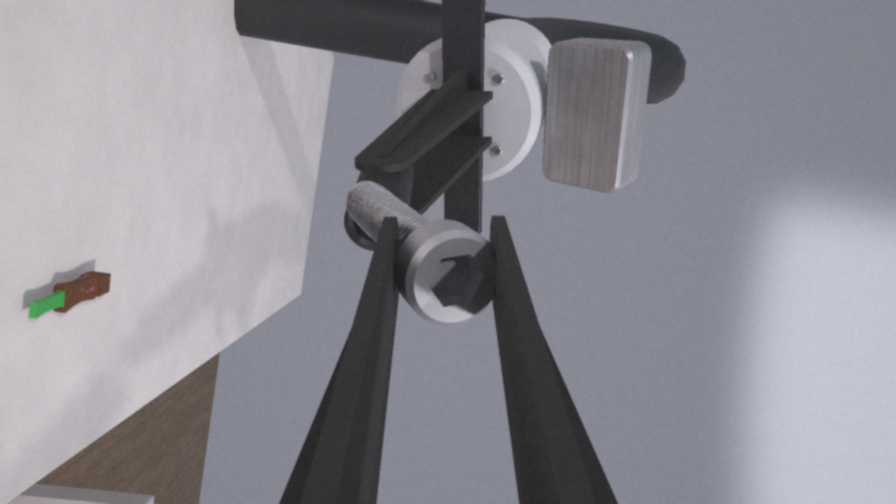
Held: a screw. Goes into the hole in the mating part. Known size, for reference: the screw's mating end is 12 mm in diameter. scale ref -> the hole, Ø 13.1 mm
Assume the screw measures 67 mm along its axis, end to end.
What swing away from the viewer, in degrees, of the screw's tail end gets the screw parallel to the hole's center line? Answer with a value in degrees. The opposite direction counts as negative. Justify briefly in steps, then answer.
Tip at (366, 201)
50 mm back along its center line: (426, 254)
If it were straight, that would be at (339, 288)
The difference has a component of 47.2 px toward the viewer
At about 4.38 px/mm, that's 47.2 / 4.38 = 10.8 mm
Its tail end leans asin(10.8 / 50) = 12° that way, so its tip points away from the viewer
=> 12
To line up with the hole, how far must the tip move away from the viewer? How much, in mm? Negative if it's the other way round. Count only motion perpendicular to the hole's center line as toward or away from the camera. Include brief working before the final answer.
Tip at (366, 201), hole at (375, 222)
Gap along the axis ≈ 2.8 mm
Pushed straight in, it lands at (367, 197)
Its miss has a component of 21.6 px toward the viewer
Scale that way ≈ 3.3 px/mm
Offset = 21.6 / 3.3 = 6.5 mm
=> 6.5
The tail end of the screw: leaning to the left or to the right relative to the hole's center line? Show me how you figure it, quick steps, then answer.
Tip at (366, 201)
50 mm back along its center line: (426, 254)
If it were straight, that would be at (339, 288)
The difference has a component of 73.9 px to the right
At about 4.93 px/mm, that's 73.9 / 4.93 = 15.0 mm
Its tail end leans asin(15.0 / 50) = 17° that way, so its tip points to the left
=> Right
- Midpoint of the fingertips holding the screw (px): (444, 242)
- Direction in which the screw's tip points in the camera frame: [-0.36, -0.29, 0.89]
